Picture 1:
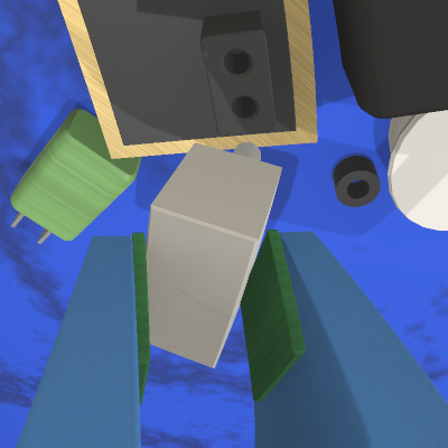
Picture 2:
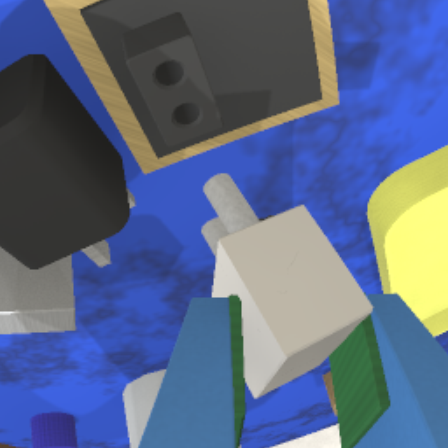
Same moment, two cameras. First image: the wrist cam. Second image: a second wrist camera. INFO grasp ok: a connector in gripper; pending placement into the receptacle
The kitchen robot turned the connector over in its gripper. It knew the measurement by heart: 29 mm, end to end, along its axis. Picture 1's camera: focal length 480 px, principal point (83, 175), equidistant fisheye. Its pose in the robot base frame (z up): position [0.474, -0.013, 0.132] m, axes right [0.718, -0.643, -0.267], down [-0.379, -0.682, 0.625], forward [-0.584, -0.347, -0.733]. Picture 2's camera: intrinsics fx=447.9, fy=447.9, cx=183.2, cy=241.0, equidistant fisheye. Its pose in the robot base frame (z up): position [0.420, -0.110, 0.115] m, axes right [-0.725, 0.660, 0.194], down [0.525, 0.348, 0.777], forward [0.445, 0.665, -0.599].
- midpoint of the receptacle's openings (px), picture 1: (240, 86)
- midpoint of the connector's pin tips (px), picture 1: (241, 184)
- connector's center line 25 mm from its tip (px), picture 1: (197, 276)
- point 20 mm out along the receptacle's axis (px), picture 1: (240, 135)
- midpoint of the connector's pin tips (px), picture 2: (214, 206)
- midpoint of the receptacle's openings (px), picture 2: (179, 96)
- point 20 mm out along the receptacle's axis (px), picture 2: (199, 154)
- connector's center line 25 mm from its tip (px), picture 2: (292, 336)
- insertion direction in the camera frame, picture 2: [-0.19, -0.78, 0.60]
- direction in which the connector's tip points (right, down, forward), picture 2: [-0.42, -0.78, 0.47]
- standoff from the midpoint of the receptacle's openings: 34.1 mm
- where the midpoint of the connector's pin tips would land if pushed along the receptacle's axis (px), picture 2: (177, 93)
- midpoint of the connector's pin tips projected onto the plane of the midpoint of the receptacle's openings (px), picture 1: (241, 89)
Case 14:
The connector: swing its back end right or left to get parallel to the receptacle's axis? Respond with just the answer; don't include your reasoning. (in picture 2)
left
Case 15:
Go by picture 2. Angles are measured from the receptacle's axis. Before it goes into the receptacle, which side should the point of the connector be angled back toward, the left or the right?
It should be angled back toward the right.
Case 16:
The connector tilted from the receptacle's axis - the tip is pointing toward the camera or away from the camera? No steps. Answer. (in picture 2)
toward
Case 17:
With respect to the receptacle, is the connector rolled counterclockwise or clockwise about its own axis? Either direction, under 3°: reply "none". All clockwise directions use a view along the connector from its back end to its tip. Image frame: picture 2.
clockwise
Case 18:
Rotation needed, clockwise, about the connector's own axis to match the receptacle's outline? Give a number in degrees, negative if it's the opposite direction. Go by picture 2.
-16
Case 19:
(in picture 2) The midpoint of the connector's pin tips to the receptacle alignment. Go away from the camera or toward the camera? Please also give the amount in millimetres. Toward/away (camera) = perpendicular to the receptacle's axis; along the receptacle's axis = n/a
away, 0.8 mm
